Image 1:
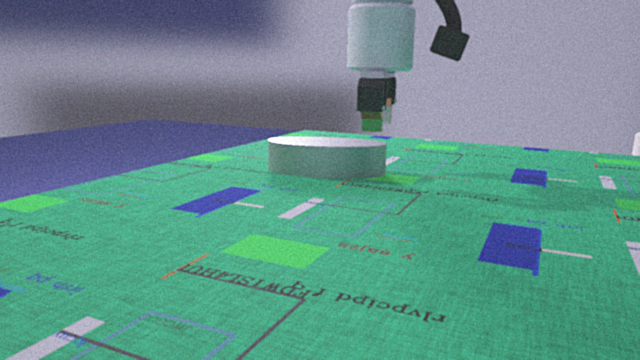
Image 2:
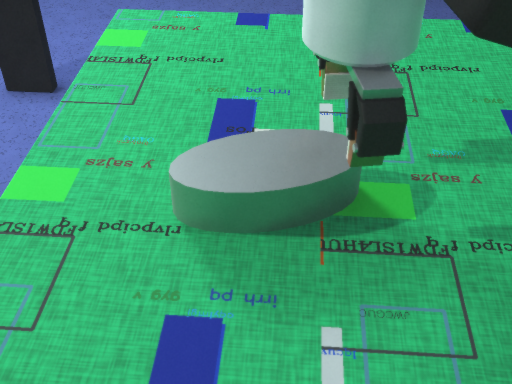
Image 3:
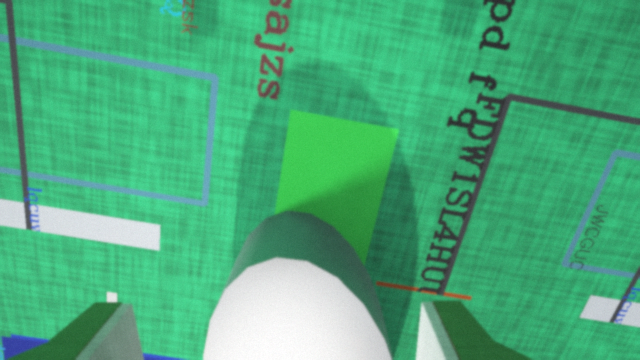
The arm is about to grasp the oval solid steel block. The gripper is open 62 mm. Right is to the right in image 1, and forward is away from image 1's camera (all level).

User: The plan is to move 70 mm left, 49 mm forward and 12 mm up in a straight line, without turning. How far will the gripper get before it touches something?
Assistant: All the way
